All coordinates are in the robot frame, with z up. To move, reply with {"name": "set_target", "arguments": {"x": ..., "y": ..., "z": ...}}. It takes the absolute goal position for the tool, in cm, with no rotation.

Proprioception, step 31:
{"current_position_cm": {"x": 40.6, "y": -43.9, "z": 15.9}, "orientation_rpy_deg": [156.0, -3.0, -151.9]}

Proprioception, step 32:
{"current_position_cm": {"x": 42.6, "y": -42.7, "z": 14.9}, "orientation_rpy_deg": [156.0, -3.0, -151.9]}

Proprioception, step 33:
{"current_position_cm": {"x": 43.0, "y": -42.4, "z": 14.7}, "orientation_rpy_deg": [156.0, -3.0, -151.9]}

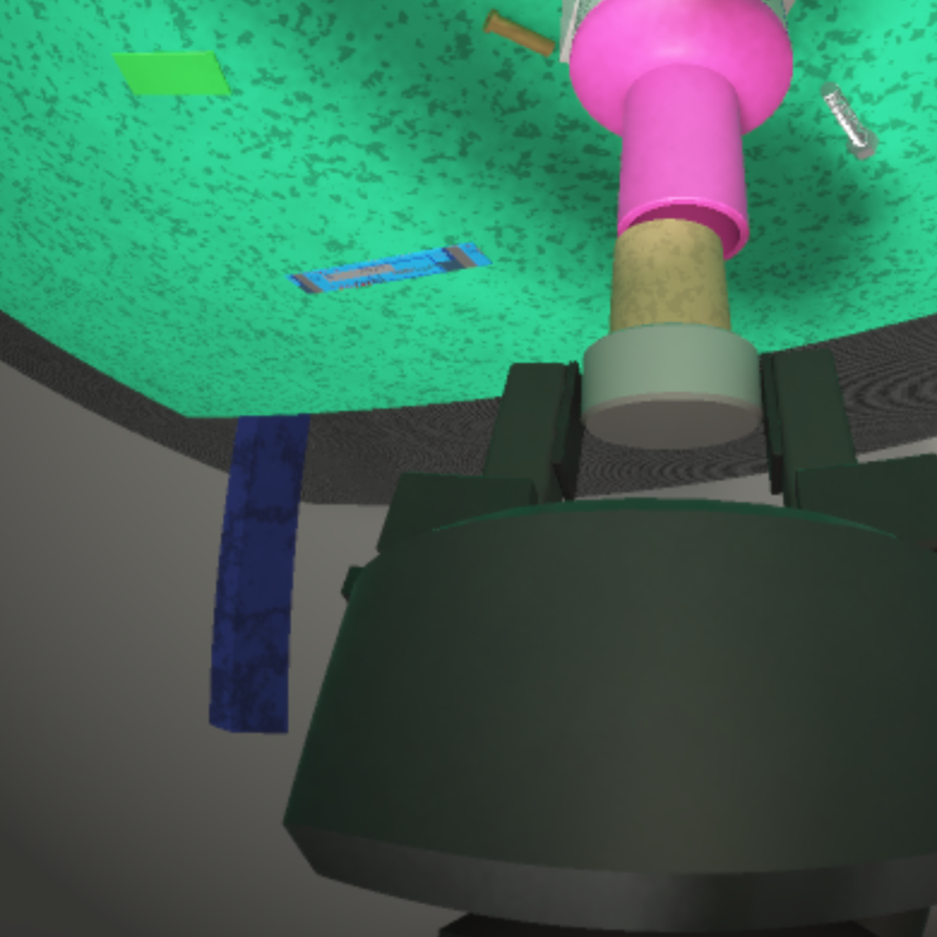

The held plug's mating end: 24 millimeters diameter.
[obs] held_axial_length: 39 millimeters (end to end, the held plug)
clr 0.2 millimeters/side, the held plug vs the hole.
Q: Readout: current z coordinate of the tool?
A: 14.7
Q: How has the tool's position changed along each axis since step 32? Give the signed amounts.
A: {"x": 0.4, "y": 0.3, "z": -0.2}
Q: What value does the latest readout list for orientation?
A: [156.0, -3.0, -151.9]
